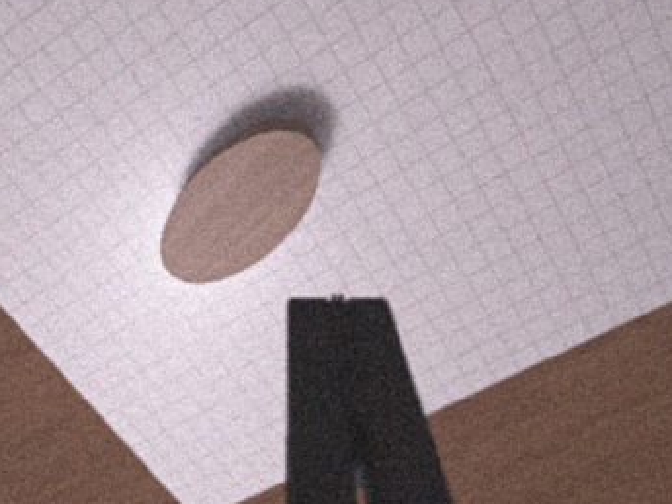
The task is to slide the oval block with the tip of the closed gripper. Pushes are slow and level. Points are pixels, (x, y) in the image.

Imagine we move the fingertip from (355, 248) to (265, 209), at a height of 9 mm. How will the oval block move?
It slides along with almost no turn.
